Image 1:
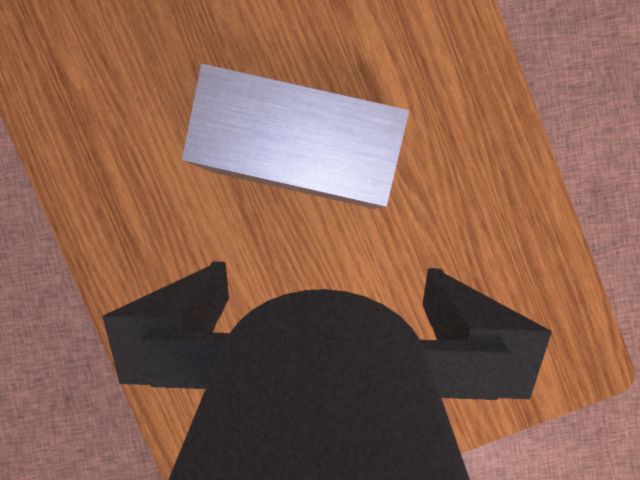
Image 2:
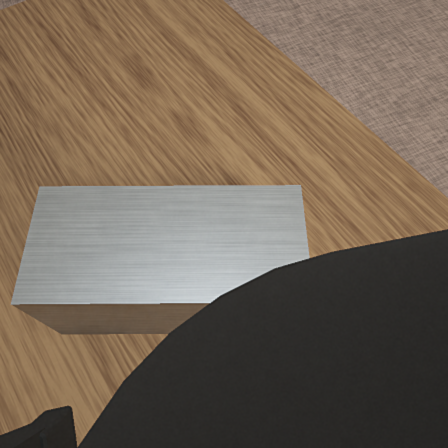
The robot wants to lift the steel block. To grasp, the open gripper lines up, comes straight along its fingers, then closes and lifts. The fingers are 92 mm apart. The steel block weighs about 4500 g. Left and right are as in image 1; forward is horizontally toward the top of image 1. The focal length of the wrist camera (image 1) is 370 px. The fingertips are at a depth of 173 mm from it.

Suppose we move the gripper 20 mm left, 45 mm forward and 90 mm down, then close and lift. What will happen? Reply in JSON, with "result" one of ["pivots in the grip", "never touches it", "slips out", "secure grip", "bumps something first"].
{"result": "bumps something first"}

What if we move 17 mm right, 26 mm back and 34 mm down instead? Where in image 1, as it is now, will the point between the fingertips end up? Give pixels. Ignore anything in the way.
(355, 319)

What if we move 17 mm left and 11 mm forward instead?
(288, 260)
